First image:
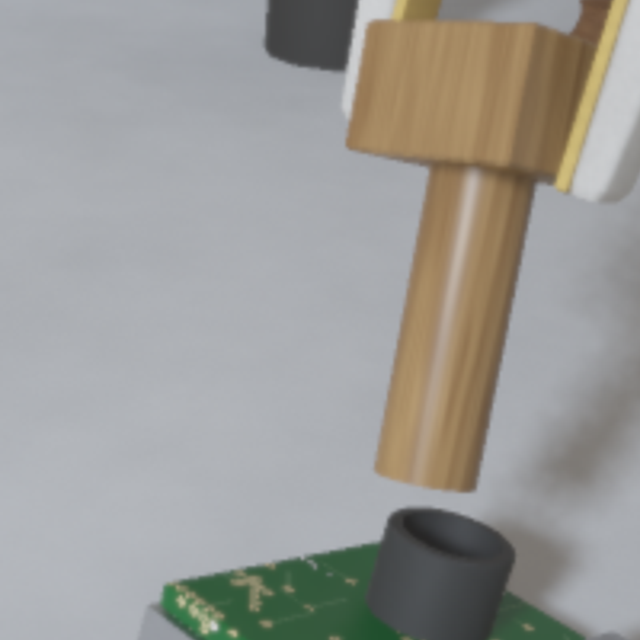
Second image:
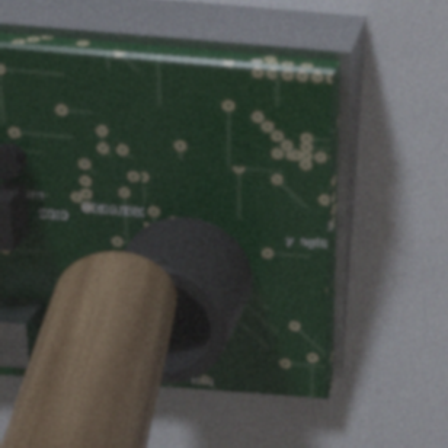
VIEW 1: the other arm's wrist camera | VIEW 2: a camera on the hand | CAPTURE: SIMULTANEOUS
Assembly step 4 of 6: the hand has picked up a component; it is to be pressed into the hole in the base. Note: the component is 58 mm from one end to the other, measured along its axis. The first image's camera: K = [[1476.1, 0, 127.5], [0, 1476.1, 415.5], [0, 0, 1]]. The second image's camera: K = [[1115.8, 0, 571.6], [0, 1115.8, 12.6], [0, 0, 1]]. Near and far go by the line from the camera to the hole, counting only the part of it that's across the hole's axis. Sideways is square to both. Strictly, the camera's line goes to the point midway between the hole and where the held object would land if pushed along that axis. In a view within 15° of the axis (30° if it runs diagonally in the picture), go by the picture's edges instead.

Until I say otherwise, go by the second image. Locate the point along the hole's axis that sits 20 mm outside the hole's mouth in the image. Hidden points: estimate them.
[96, 429]

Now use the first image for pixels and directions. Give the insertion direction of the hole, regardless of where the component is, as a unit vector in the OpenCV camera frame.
[-0.20, 0.92, 0.34]

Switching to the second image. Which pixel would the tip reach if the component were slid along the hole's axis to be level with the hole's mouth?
[146, 252]

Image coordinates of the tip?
[116, 298]

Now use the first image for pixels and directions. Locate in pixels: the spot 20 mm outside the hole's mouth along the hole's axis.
[491, 404]

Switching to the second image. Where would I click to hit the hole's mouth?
[156, 327]

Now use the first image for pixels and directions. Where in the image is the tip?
[424, 479]

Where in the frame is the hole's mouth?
[452, 534]

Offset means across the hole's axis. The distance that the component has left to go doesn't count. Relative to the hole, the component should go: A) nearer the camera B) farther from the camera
B

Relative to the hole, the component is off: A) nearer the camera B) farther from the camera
A

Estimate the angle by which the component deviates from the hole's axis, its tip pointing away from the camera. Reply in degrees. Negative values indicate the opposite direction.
-11

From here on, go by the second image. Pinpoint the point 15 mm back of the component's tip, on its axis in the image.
[91, 389]

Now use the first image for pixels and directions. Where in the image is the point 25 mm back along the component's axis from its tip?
[460, 294]

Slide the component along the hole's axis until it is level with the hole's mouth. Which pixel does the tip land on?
[404, 548]

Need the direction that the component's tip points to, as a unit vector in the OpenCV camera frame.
[-0.16, 0.98, 0.14]

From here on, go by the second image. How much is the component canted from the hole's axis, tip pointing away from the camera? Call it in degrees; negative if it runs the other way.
0
